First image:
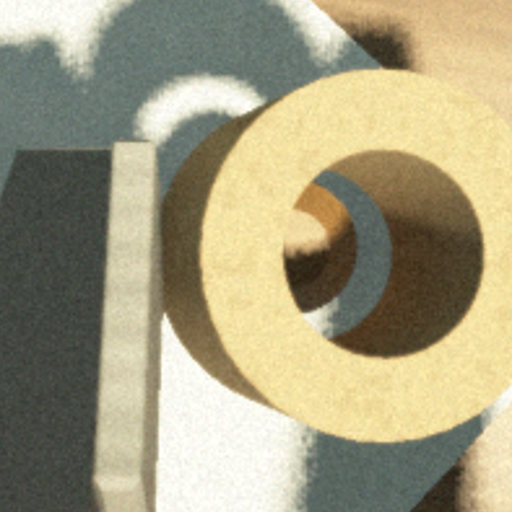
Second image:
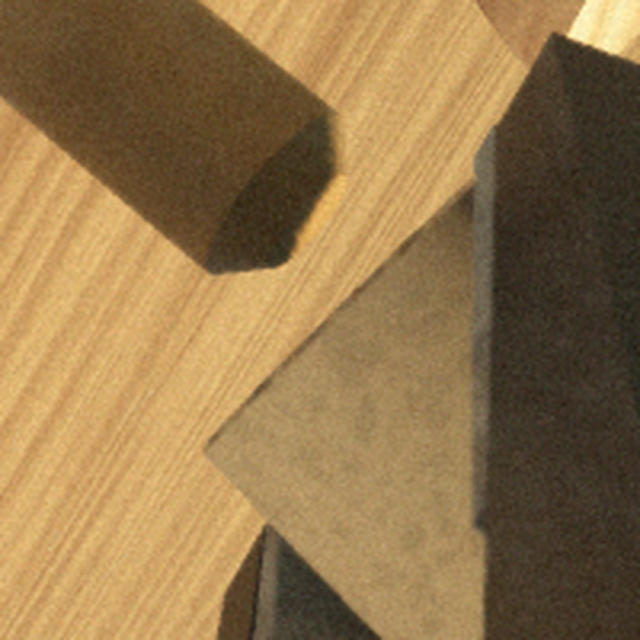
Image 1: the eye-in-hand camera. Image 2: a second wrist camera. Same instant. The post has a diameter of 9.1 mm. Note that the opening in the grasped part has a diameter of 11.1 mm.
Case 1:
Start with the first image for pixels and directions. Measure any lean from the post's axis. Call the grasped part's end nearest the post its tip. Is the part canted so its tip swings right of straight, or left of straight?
Left

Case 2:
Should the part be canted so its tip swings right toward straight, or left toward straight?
Right

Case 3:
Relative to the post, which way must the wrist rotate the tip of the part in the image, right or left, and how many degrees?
Right, 11 degrees

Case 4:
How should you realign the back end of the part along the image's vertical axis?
Tilt it down

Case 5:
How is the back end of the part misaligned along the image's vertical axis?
Tilted up

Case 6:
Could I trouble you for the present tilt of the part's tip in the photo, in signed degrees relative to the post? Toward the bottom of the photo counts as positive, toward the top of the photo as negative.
+4°

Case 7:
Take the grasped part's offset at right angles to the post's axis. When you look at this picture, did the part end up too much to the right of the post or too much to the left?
right

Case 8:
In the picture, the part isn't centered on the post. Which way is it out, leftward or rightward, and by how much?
Rightward, 1.0 mm
